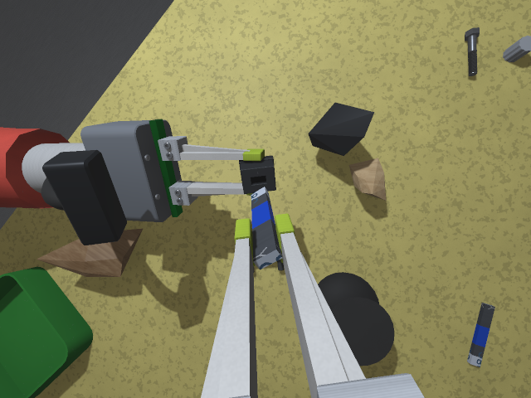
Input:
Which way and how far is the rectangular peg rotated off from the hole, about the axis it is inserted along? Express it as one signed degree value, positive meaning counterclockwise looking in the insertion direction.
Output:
+25.0°
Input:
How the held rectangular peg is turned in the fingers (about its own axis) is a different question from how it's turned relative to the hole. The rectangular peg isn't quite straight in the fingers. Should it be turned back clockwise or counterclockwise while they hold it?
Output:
It should be turned back clockwise, 25.0 degrees.
